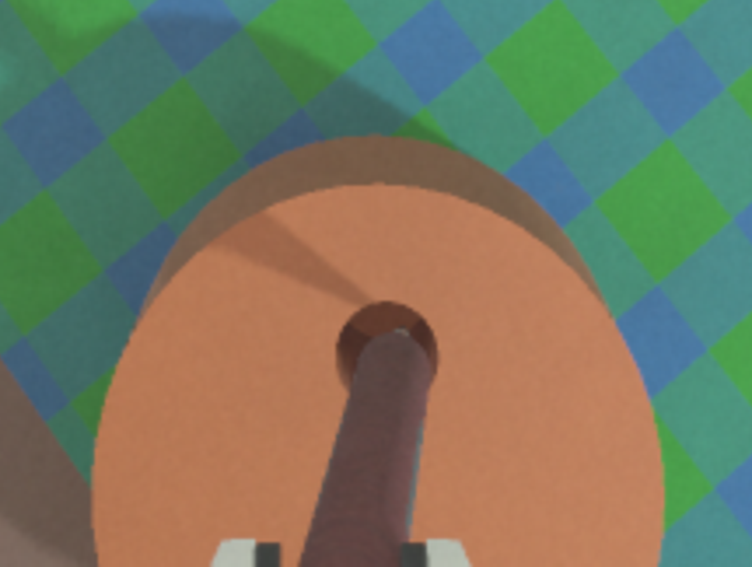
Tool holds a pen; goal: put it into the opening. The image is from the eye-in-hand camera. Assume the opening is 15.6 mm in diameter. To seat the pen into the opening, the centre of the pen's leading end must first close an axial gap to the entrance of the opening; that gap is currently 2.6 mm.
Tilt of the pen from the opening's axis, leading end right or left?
Right
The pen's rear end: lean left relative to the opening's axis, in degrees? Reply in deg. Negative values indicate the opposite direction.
5
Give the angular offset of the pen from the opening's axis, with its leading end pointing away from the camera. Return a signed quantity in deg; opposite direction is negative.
4
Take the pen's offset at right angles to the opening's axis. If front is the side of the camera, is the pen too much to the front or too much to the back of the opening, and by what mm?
Too much to the front, 4.4 mm.
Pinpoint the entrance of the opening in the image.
x=386, y=356
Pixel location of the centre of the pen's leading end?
x=402, y=329
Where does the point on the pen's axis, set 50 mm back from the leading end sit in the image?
x=379, y=440
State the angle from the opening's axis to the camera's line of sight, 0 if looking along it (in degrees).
18°
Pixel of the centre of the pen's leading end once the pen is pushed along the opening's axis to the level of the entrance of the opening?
x=402, y=324
